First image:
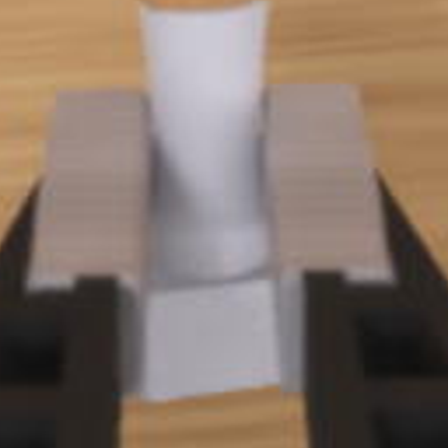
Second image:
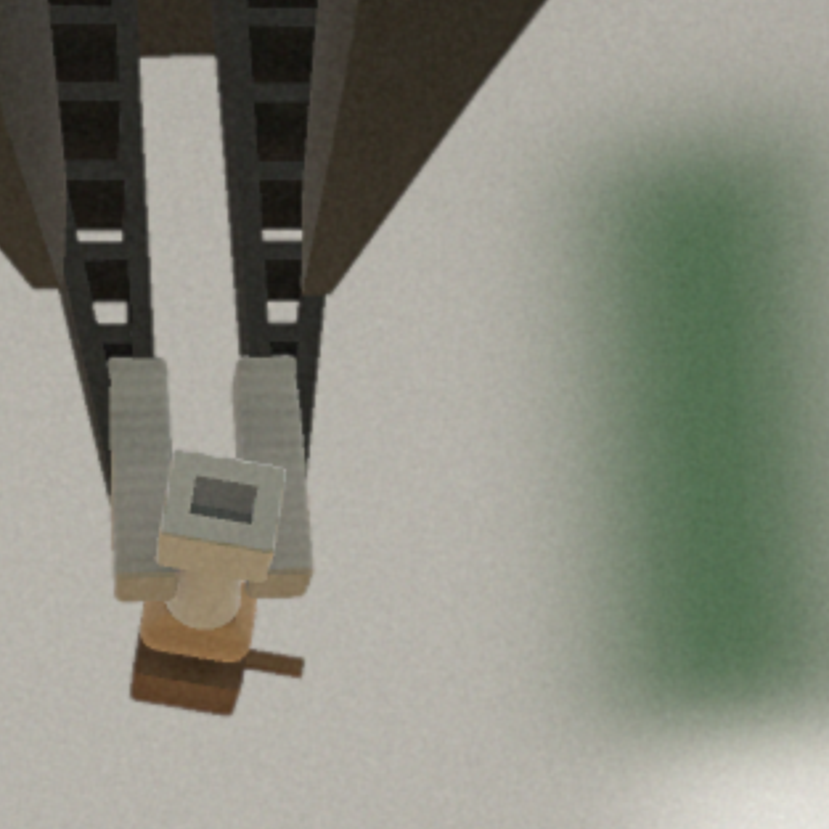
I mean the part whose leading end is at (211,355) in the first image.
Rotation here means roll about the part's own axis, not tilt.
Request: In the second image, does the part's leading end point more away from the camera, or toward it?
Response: Toward
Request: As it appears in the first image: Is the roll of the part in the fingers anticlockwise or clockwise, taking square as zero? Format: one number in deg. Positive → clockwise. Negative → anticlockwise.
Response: -12.1
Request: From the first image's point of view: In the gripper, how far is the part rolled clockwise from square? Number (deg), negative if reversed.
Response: -12.1
